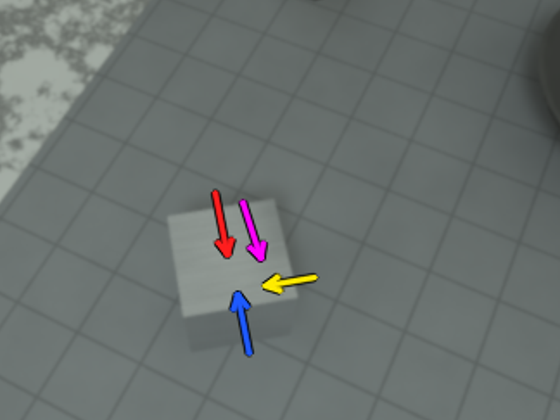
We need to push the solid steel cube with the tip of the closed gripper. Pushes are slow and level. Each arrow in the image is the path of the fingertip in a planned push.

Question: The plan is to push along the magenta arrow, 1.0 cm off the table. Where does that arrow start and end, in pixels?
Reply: From (242, 202) to (261, 258)

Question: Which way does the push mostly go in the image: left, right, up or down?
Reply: down

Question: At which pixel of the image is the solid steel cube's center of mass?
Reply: (231, 277)

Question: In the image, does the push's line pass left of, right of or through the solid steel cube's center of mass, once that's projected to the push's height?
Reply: Right of it

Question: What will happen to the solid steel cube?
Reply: It slides, and turns clockwise by about 15° (seen from above).
